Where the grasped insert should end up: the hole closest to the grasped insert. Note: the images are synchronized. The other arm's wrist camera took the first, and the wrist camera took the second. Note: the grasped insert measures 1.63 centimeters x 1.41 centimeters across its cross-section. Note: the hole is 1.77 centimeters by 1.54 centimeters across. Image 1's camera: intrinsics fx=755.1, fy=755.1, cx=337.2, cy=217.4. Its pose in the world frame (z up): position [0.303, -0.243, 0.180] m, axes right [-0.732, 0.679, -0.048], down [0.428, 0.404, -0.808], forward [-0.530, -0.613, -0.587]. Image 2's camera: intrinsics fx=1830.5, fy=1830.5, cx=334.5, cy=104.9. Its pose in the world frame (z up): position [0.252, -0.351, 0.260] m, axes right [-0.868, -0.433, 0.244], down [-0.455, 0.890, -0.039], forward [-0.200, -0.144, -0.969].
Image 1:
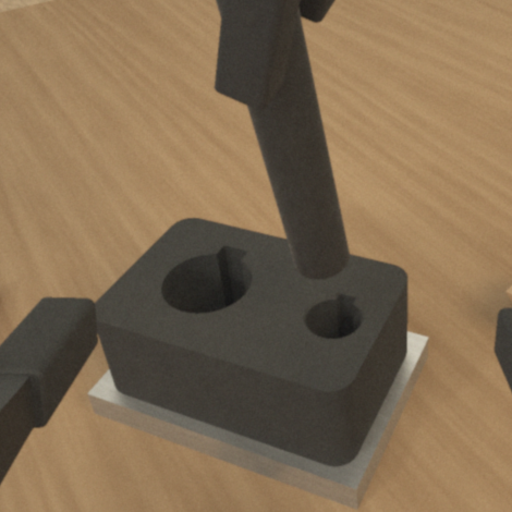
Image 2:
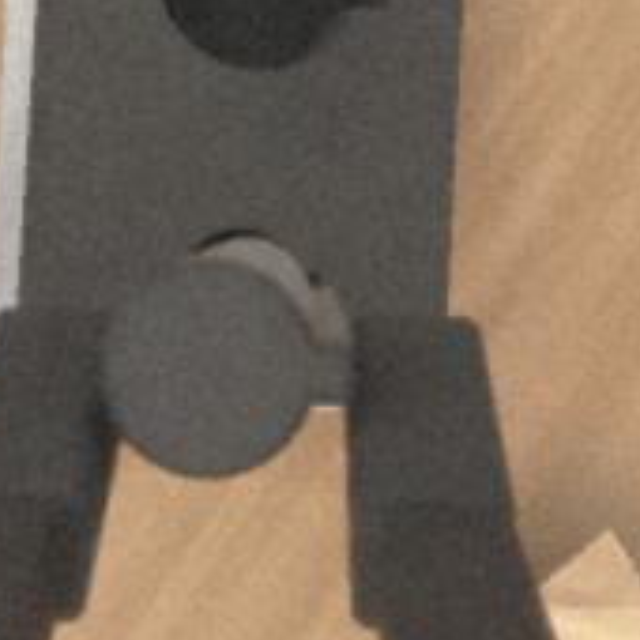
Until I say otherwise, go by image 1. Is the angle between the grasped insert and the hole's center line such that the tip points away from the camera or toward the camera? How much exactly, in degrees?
12 degrees away

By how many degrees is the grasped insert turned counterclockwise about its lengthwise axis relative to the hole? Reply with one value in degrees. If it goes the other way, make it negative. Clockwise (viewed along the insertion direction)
2

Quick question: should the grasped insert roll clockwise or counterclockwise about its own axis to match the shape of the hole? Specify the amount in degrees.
2 degrees clockwise

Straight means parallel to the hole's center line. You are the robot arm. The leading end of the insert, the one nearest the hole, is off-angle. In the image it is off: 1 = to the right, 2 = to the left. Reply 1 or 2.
1

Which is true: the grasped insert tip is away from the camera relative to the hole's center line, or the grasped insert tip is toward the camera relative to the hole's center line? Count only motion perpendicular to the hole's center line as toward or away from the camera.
toward
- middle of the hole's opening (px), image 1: (333, 316)
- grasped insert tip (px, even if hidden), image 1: (322, 258)
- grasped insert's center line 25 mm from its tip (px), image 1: (304, 189)
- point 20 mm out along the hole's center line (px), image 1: (329, 259)
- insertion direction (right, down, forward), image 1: [0.05, 0.81, 0.59]
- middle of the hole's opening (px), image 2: (241, 291)
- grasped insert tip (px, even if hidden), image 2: (247, 302)
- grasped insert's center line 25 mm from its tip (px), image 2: (239, 315)
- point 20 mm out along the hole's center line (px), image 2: (276, 302)
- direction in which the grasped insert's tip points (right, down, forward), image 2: [-0.02, 0.06, 1.00]
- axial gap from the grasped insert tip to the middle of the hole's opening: 23 mm
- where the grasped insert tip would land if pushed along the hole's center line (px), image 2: (209, 289)
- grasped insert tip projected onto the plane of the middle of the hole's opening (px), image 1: (327, 326)

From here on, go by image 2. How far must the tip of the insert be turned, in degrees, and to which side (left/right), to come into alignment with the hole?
13 degrees, left

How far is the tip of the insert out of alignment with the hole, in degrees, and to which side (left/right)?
13 degrees, right
